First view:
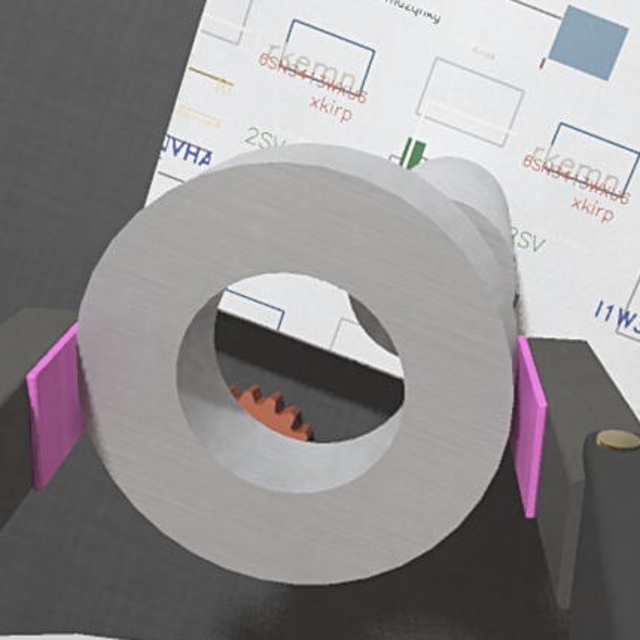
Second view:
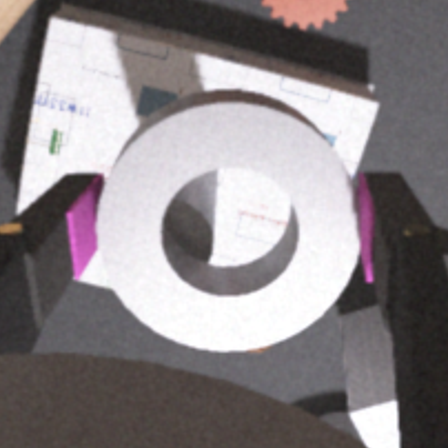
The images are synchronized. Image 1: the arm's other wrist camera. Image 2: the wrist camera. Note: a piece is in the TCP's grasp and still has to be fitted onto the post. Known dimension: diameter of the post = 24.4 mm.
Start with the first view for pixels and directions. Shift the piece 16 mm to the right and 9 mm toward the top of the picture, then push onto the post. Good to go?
No. Swing the piece's rear end 3 degrees to the right and 4 degrees toward the top of the picture, pivoting on its leading end. Then make that move, and slide it straight on.
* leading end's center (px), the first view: (316, 346)
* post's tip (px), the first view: (430, 282)
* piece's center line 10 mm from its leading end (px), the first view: (301, 368)
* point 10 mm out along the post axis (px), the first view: (426, 296)
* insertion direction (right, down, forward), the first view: [0.07, -0.27, 0.96]
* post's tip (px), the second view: (166, 242)
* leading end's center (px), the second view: (227, 208)
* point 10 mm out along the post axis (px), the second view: (162, 261)
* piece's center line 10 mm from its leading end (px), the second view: (228, 223)
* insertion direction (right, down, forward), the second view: [-0.08, -0.40, 0.91]
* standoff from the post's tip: 3 mm
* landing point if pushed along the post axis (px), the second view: (227, 203)
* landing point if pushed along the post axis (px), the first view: (318, 342)
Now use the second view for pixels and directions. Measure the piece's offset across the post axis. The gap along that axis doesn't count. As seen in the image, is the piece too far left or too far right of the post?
Too far right
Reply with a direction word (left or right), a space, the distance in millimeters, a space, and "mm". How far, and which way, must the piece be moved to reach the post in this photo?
left 14 mm
